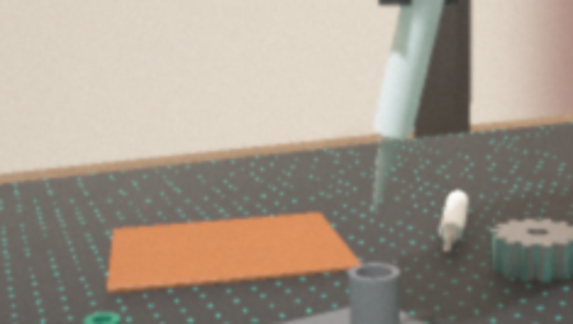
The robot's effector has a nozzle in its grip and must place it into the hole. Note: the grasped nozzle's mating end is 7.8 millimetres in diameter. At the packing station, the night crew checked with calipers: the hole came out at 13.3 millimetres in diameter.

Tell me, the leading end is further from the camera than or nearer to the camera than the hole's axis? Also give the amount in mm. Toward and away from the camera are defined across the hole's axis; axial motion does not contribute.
Unclear from this view: somewhere between 1.0 mm nearer and 10.0 mm further. A closer look or another angle would help.
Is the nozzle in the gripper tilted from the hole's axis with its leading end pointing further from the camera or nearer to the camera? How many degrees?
17° further
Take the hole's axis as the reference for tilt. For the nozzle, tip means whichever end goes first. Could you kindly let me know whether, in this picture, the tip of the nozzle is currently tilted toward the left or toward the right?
The tip is tilted toward the left.
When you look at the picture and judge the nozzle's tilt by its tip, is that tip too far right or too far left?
The tip is too far left.
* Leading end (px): (373, 212)
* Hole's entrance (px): (374, 271)
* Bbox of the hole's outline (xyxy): [355, 265, 392, 278]
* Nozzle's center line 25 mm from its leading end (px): (387, 150)
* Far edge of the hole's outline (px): (373, 265)
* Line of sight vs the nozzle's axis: 58°
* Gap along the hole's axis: 19.9 mm
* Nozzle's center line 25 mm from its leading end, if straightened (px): (372, 142)
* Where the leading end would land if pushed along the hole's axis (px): (375, 266)
